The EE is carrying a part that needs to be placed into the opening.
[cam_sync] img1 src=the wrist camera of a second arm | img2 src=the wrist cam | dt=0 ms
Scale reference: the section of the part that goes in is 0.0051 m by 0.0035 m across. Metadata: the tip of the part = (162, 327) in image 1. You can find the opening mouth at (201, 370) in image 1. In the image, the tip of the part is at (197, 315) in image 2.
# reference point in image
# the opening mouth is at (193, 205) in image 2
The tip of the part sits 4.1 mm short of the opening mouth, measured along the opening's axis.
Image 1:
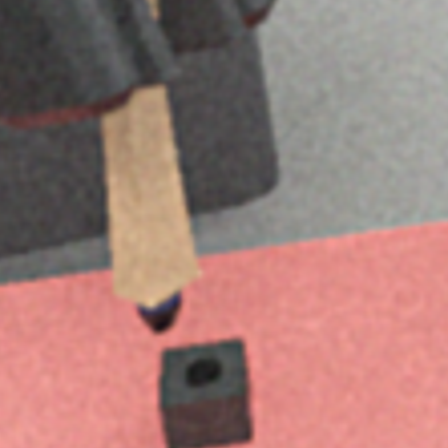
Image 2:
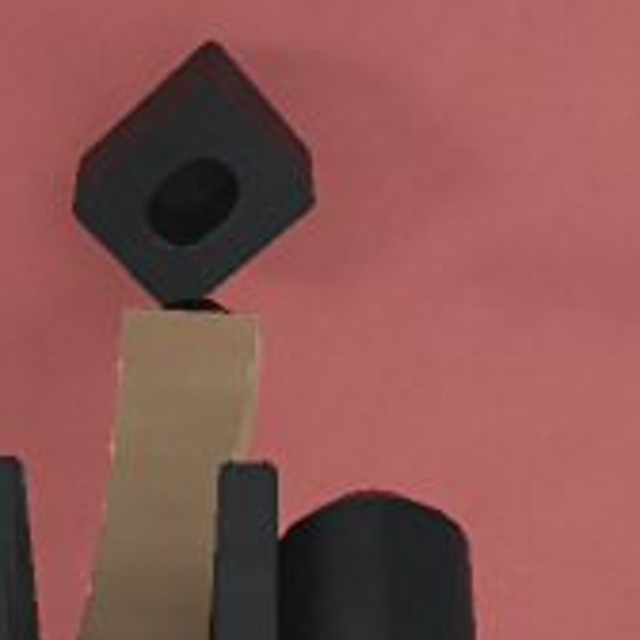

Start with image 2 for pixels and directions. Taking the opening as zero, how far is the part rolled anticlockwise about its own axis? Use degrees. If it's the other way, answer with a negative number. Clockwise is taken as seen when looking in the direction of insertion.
-43

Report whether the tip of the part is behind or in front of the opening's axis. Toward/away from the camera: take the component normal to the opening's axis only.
Behind

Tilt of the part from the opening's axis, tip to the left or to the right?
Right

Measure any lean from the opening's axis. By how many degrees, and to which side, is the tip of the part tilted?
4° to the right
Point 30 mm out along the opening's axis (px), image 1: (154, 109)
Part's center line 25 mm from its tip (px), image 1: (133, 104)
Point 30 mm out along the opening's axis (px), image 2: (186, 513)
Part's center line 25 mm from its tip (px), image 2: (157, 585)
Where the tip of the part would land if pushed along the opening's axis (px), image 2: (198, 281)
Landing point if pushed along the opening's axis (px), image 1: (168, 361)

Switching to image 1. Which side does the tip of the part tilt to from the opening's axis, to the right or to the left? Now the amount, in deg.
Left, 3°

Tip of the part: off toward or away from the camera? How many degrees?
Toward, 2°

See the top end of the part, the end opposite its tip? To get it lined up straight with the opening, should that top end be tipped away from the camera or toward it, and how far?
Toward the camera, 2 degrees.
